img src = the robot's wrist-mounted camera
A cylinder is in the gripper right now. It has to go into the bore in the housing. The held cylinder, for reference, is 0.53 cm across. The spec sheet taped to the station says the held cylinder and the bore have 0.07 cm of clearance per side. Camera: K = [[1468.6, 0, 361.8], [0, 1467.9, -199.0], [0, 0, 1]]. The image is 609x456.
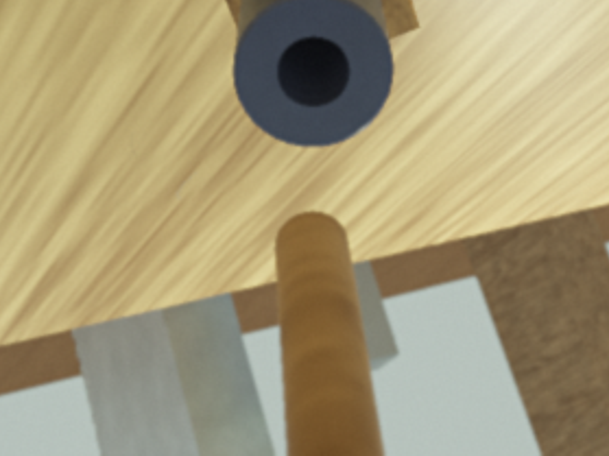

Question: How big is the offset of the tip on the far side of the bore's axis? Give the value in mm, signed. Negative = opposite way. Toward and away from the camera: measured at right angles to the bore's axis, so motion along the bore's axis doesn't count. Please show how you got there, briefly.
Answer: Tip at (311, 246), bore at (313, 71)
Gap along the axis ≈ 29.7 mm
Pushed straight in, it lands at (308, 105)
Its miss has a component of 33.5 px away from the camera
Scale that way ≈ 10.56 px/mm
Offset = 33.5 / 10.56 = 3.2 mm
Answer: 3.2
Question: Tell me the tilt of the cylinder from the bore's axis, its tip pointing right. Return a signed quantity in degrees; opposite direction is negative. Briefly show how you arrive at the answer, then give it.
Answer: Tip at (311, 246)
20 mm back along its center line: (329, 399)
If it were straight, that would be at (315, 396)
The difference has a component of 13.7 px right
At about 17.27 px/mm, that's 13.7 / 17.27 = 0.8 mm
Its back end leans asin(0.8 / 20) = 2° that way, so its tip points left
Answer: -2
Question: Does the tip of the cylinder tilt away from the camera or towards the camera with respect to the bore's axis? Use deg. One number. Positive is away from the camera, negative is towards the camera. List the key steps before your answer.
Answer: Tip at (311, 246)
20 mm back along its center line: (329, 399)
If it were straight, that would be at (315, 396)
The difference has a component of 4.5 px away from the camera
At about 16.14 px/mm, that's 4.5 / 16.14 = 0.3 mm
Its back end leans asin(0.3 / 20) = 1° that way, so its tip points towards the camera
Answer: -1
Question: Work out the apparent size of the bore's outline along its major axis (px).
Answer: 73
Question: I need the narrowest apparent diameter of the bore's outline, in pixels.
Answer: 70
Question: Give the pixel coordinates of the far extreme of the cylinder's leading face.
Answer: (312, 281)
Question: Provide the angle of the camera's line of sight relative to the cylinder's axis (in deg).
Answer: 25
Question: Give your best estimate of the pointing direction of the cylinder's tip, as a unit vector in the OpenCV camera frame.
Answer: [-0.08, -0.15, 0.99]
